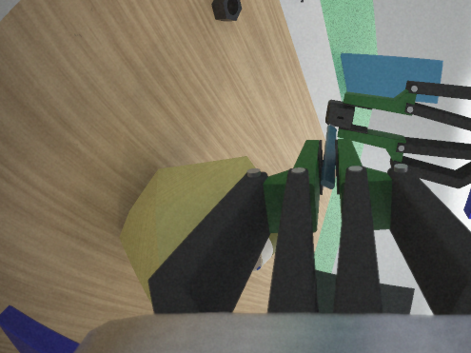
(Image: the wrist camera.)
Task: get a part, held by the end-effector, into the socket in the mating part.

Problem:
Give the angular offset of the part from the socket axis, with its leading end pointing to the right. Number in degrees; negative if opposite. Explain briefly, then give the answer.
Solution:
Leading end at (332, 125)
50 mm back along its center line: (329, 154)
If it were straight, that would be at (332, 148)
The difference has a component of 2.8 px to the left
At about 2.03 px/mm, that's 2.8 / 2.03 = 1.4 mm
Its rear end leans asin(1.4 / 50) = 2° that way, so its leading end points to the right
Answer: 2

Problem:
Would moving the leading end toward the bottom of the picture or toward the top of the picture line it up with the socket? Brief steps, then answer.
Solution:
Leading end at (332, 125), socket at (340, 117)
Gap along the axis ≈ 16.8 mm
Pushed straight in, it lands at (332, 120)
Its miss has a component of 2.2 px toward the bottom of the picture
Scale that way ≈ 1.39 px/mm
Offset = 2.2 / 1.39 = 1.6 mm
Answer: up

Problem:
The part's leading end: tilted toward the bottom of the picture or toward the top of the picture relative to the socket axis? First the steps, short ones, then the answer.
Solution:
Leading end at (332, 125)
50 mm back along its center line: (329, 154)
If it were straight, that would be at (332, 148)
The difference has a component of 6.2 px toward the bottom of the picture
At about 1.92 px/mm, that's 6.2 / 1.92 = 3.2 mm
Its rear end leans asin(3.2 / 50) = 4° that way, so its leading end points toward the top of the picture
Answer: up
